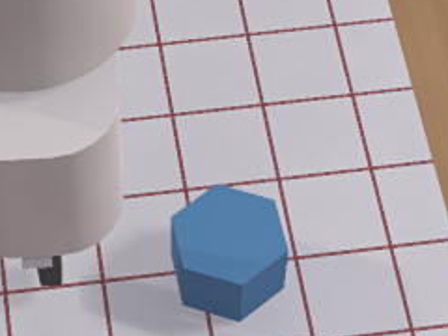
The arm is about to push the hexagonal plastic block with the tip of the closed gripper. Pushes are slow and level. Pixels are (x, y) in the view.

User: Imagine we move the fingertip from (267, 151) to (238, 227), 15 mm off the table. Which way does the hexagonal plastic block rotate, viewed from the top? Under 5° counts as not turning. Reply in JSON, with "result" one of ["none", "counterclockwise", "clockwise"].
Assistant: {"result": "none"}
